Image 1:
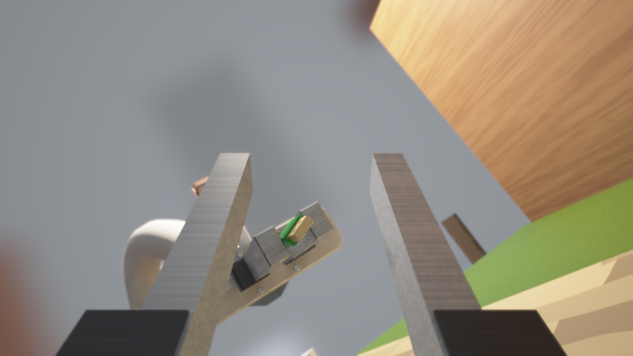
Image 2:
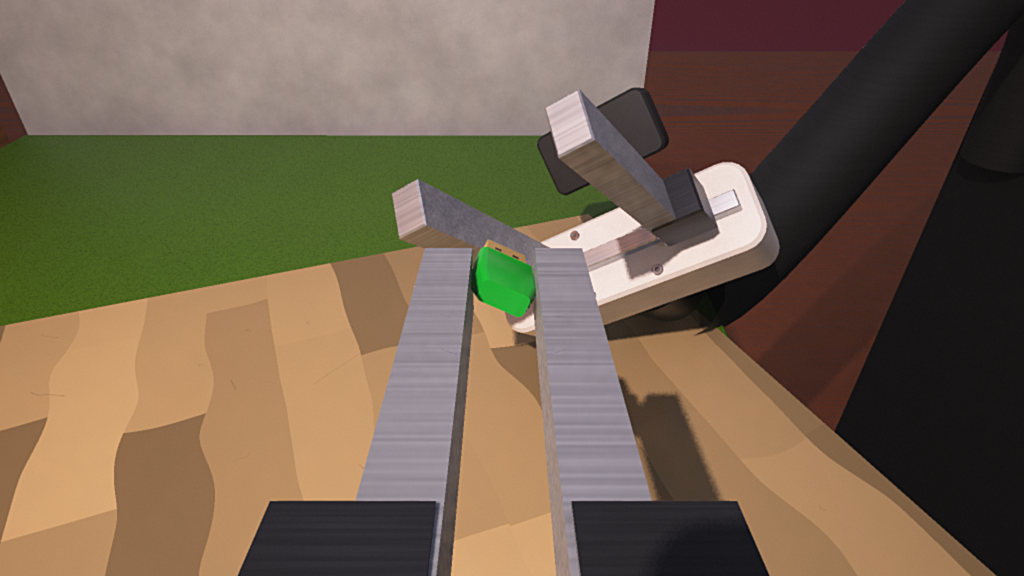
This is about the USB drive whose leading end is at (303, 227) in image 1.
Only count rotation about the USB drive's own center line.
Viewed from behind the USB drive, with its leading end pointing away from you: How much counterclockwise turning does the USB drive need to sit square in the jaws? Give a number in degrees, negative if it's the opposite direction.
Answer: 25
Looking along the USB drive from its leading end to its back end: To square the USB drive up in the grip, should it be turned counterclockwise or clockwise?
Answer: clockwise
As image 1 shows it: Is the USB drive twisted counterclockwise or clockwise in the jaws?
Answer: counterclockwise
